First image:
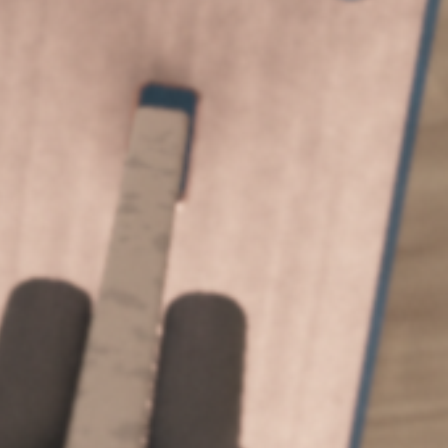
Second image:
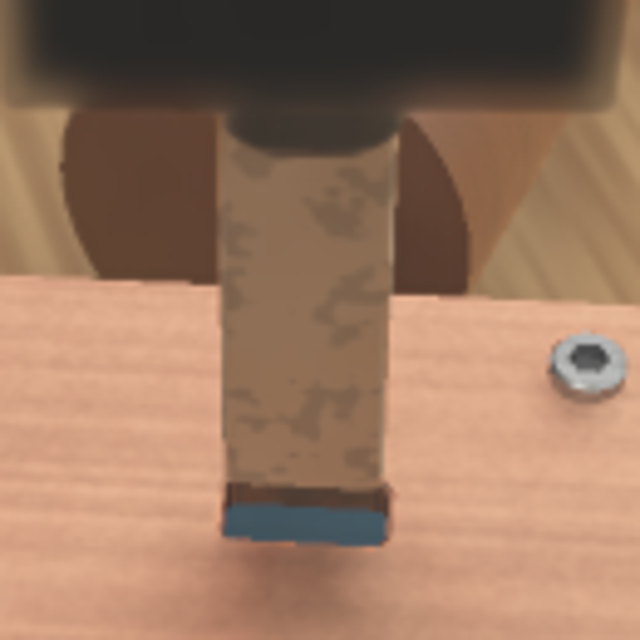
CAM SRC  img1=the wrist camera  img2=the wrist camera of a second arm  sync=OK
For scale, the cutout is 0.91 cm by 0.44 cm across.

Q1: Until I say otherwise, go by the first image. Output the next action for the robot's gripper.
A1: It's lined up and straight, so slide it straight in.
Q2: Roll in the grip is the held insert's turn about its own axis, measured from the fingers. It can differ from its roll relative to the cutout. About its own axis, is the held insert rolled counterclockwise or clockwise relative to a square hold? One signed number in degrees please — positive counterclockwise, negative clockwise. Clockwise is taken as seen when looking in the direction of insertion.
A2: -3
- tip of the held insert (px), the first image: (155, 166)
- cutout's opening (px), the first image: (161, 146)
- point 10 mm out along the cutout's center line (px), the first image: (152, 199)
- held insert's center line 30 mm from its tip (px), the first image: (123, 355)
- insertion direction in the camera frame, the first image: [0.01, -0.36, 0.93]
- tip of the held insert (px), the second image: (304, 459)
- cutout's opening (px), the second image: (304, 508)
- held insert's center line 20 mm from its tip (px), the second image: (307, 190)
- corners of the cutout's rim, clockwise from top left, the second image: (225, 473), (390, 482), (386, 544), (218, 534)
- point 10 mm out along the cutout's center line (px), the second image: (306, 385)
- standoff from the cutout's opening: 3.8 mm
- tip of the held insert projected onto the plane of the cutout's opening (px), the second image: (303, 505)
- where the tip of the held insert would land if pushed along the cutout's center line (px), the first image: (158, 146)
